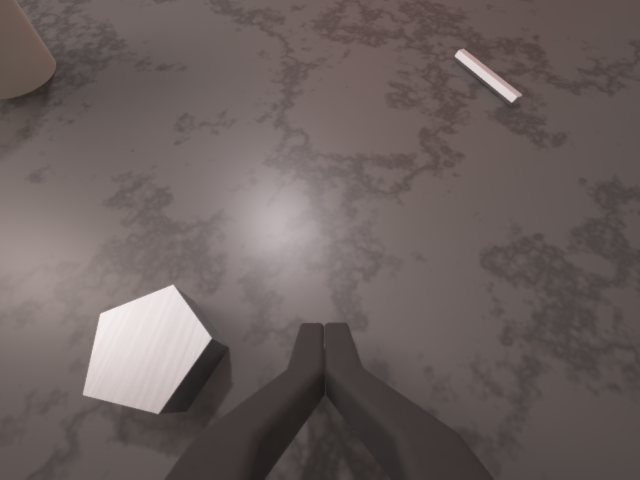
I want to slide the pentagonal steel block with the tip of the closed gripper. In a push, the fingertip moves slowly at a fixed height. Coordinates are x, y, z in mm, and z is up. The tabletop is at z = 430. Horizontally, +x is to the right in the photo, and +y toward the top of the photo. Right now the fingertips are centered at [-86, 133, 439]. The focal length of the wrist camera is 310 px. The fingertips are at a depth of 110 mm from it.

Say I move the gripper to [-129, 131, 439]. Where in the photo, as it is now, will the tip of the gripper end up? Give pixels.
[202, 345]

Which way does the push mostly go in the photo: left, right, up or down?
left

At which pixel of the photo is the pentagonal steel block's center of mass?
[161, 350]

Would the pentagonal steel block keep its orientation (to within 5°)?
Yes.

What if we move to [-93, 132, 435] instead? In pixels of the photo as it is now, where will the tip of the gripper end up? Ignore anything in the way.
[304, 341]

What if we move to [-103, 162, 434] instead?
[283, 266]
